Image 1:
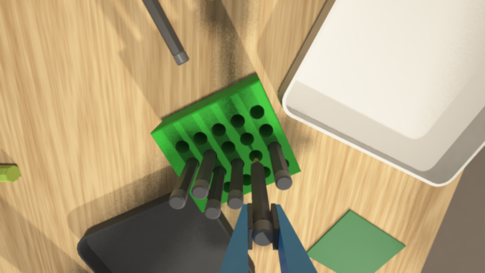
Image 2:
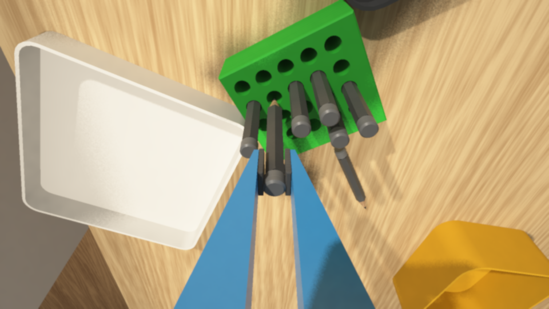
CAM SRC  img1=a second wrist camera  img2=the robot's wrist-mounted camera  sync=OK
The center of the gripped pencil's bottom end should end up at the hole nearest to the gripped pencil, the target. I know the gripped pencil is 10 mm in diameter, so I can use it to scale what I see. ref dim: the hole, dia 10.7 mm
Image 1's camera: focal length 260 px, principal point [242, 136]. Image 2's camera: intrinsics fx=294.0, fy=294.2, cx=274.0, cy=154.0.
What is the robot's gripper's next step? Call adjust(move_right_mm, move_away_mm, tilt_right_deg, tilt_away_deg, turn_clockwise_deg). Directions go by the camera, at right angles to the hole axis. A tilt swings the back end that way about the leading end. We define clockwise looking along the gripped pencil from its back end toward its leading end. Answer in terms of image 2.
adjust(0.0, 0.0, 0, 0, 0)
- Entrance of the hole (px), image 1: [255, 156]
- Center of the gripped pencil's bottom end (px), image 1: [255, 157]
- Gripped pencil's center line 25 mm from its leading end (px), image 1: [257, 173]
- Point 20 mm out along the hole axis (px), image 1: [256, 168]
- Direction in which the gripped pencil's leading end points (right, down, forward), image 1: [0.01, -0.36, 0.93]
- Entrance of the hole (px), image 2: [274, 98]
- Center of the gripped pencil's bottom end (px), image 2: [274, 99]
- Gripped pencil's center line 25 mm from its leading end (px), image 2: [274, 118]
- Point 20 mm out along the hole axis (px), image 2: [274, 112]
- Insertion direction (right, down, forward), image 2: [0.00, -0.60, 0.80]
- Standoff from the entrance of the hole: 2.2 mm
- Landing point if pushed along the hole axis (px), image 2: [274, 97]
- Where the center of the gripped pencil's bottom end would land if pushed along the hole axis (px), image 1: [255, 156]
